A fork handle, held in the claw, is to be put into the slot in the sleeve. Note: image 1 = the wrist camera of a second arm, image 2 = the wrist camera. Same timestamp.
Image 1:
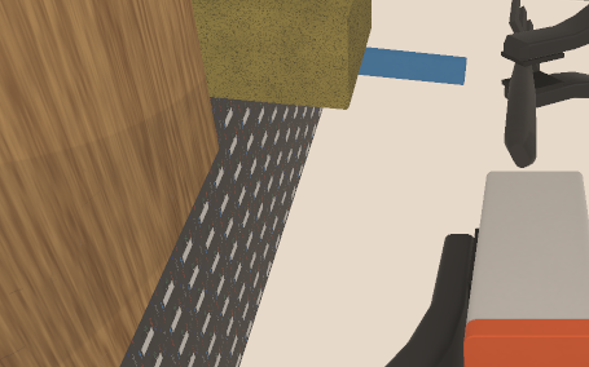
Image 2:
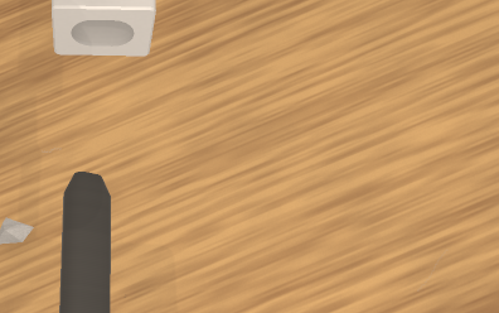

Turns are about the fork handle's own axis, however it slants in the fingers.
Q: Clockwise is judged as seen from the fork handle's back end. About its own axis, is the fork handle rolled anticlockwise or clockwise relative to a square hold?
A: Clockwise
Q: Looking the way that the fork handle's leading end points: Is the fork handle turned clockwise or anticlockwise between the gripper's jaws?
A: Clockwise
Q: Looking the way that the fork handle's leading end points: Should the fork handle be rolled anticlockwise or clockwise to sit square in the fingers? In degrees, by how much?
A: 25° anticlockwise
